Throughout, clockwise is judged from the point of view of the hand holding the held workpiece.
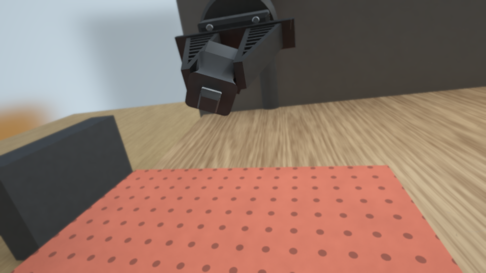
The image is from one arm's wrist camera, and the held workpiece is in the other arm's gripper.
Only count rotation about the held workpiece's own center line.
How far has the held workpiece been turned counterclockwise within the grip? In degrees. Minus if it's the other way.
+26.3
